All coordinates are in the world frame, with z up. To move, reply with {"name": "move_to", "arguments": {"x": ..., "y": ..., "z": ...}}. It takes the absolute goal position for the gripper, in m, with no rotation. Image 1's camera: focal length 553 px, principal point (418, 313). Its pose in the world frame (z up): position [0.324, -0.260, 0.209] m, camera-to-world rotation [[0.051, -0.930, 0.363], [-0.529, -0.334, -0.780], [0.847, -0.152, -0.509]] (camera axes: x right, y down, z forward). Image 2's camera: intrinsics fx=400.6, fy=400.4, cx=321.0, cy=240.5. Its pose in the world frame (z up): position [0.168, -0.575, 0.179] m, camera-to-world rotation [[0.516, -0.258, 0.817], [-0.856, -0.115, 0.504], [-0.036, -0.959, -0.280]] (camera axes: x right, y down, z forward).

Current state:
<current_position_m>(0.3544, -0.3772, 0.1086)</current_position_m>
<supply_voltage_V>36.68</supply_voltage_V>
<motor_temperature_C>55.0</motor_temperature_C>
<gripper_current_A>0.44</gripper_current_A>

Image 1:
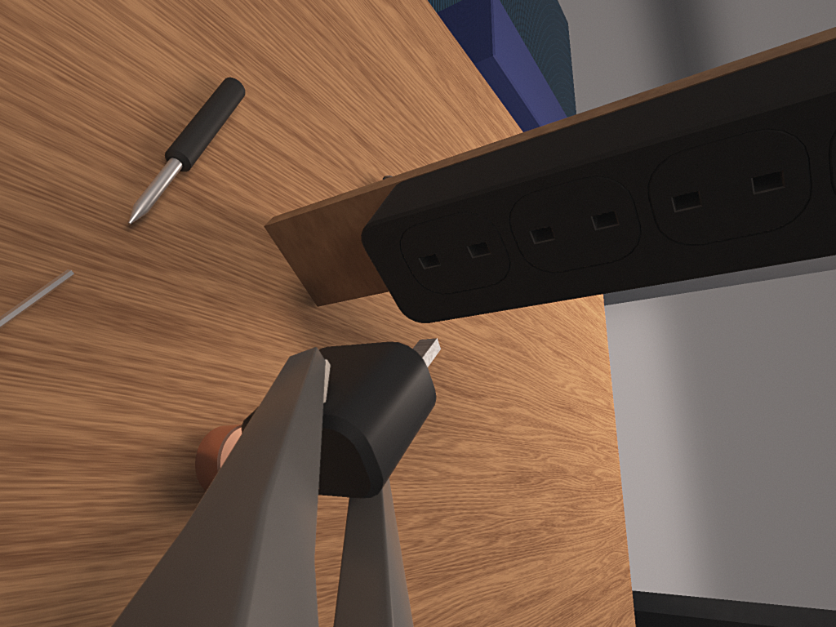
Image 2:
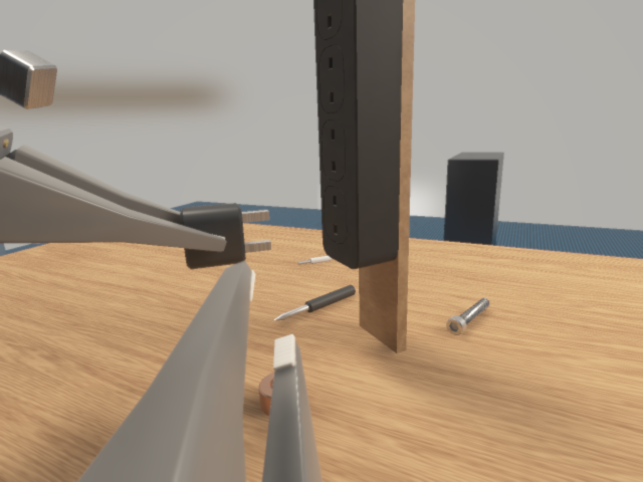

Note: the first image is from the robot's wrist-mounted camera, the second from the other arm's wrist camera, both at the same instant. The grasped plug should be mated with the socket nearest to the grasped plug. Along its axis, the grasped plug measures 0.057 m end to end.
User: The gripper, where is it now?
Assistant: (0.3544, -0.3772, 0.1086)

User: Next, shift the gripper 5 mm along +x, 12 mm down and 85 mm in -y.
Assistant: {"name": "move_to", "arguments": {"x": 0.3594, "y": -0.4622, "z": 0.0966}}
